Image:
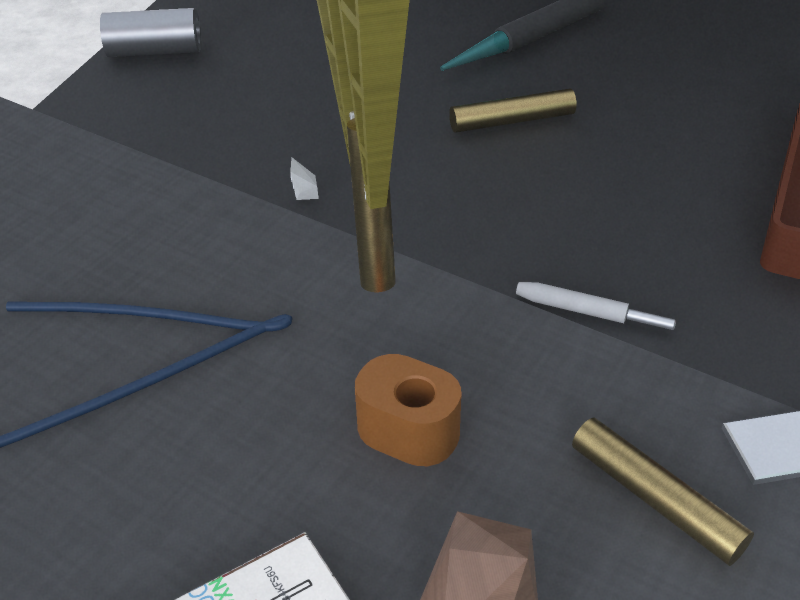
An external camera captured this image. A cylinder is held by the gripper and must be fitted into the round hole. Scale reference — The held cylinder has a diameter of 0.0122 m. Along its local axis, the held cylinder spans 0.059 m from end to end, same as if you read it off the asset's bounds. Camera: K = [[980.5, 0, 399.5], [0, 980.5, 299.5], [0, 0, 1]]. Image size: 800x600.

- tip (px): (378, 282)
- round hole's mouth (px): (415, 391)
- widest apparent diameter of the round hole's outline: 39 px
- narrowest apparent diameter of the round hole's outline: 29 px
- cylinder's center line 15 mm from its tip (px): (375, 245)
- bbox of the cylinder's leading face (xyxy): [360, 273, 395, 292]
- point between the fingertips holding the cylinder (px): (368, 189)
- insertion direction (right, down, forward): [0.02, 0.74, 0.68]
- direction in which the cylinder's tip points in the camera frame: [0.05, 0.83, 0.56]
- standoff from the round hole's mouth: 0.91 cm
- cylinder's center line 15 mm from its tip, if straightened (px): (376, 249)
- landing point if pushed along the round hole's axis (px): (378, 301)
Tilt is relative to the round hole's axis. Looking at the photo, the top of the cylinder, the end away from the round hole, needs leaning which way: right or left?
right
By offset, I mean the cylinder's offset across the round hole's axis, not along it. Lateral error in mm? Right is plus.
-11.5 mm
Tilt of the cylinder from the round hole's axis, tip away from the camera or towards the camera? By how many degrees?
8° towards
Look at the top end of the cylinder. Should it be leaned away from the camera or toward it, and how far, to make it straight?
Toward the camera, 8 degrees
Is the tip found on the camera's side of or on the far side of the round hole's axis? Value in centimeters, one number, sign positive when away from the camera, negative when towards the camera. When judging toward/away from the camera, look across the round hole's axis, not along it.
4.27
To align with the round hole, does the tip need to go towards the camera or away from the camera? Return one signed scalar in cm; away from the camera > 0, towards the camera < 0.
-4.27
